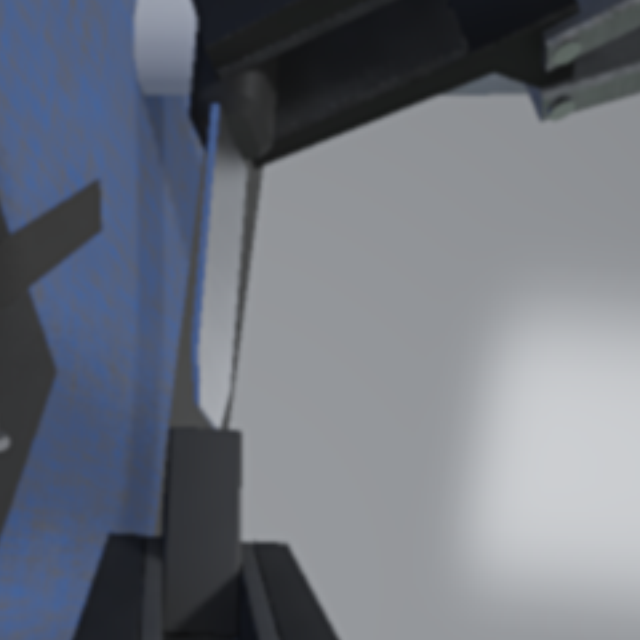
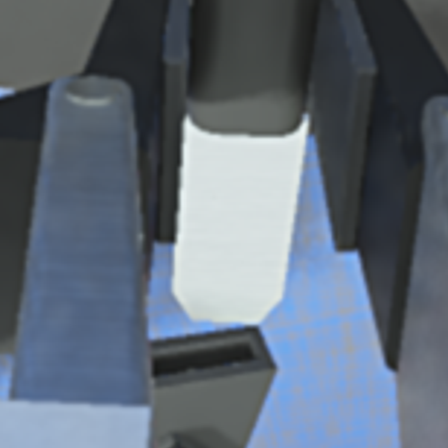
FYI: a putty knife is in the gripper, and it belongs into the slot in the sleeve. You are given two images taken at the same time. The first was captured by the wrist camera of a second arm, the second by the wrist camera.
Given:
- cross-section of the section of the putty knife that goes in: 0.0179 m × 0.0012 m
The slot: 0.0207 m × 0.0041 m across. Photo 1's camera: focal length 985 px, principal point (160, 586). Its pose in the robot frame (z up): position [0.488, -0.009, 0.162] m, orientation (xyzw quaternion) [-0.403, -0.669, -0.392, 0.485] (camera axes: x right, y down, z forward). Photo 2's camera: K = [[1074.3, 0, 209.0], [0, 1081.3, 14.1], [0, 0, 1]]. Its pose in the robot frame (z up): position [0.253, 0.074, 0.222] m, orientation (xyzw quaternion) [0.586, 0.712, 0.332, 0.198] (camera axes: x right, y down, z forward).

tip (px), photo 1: (207, 417)
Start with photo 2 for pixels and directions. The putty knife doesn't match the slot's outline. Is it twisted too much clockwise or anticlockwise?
clockwise
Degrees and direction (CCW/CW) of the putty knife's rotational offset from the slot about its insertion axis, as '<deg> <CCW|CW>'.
20 CW
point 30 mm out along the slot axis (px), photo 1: (205, 308)
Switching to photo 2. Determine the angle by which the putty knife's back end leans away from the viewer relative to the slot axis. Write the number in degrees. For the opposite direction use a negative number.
-8
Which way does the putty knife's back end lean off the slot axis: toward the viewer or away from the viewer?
toward
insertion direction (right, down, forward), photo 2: [-0.21, 0.81, 0.55]
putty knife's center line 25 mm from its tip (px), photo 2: (234, 224)
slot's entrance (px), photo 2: (199, 356)
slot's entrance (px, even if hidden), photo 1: (199, 472)
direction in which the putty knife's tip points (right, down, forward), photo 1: [-0.08, 0.98, -0.18]
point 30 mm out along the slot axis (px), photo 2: (239, 236)
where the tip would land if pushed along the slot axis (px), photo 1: (205, 478)
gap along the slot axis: 11 mm
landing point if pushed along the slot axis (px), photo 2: (211, 360)
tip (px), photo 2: (224, 320)
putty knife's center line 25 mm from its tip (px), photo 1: (219, 270)
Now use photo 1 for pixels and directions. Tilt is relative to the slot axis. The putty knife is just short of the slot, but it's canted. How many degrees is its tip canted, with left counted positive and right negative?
+3°
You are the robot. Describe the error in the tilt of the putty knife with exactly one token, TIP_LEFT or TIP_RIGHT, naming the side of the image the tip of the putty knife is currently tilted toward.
TIP_LEFT
